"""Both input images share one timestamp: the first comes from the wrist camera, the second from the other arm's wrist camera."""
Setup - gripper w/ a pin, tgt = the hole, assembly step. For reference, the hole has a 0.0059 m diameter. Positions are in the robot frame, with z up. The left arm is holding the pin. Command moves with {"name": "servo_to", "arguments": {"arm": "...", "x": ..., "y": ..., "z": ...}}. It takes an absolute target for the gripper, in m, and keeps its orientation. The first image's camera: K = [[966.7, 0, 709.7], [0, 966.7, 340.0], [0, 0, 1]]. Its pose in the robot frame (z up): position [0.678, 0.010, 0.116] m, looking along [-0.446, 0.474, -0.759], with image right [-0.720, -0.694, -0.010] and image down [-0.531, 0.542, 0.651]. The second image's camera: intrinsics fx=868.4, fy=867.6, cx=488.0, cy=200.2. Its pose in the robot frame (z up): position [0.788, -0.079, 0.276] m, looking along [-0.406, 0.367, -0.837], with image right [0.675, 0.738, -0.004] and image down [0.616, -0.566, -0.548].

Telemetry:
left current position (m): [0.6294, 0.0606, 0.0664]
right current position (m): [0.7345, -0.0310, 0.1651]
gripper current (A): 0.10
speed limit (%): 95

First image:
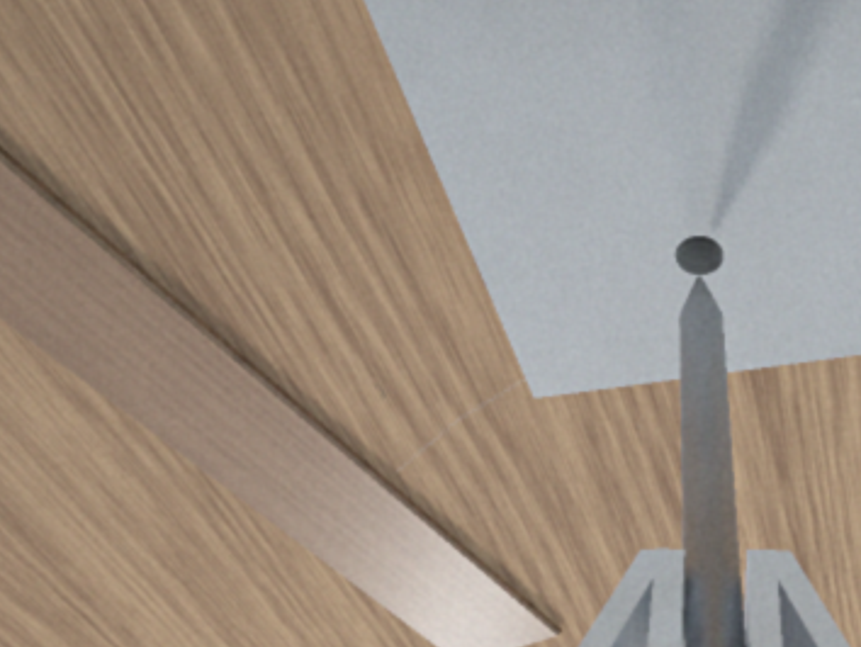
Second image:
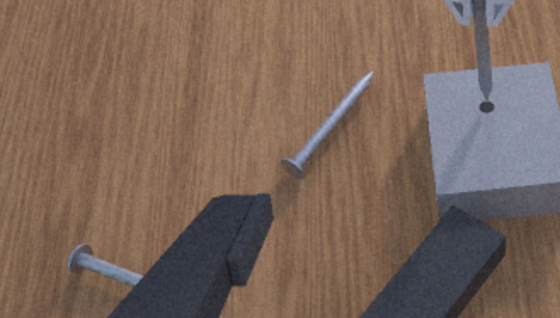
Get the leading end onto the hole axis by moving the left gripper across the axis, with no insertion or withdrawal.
{"name": "servo_to", "arguments": {"arm": "left", "x": 0.6303, "y": 0.0597, "z": 0.0664}}
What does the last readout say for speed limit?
95%
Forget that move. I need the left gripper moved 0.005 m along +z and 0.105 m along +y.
{"name": "servo_to", "arguments": {"arm": "left", "x": 0.6294, "y": 0.1656, "z": 0.0714}}
